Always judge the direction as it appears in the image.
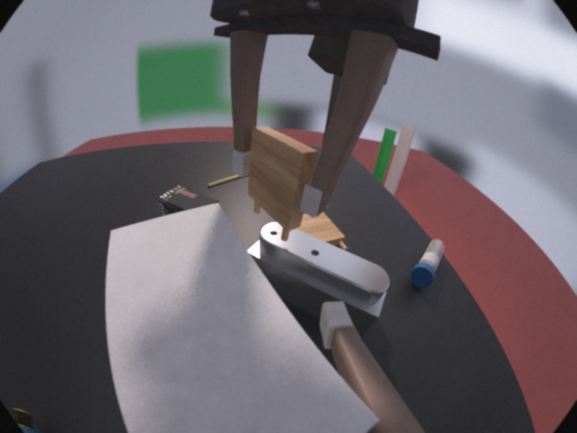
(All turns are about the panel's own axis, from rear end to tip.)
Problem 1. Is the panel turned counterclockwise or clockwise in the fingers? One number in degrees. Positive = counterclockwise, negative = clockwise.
-12.8
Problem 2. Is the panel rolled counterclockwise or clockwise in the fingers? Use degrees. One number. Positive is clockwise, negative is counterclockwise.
12.8
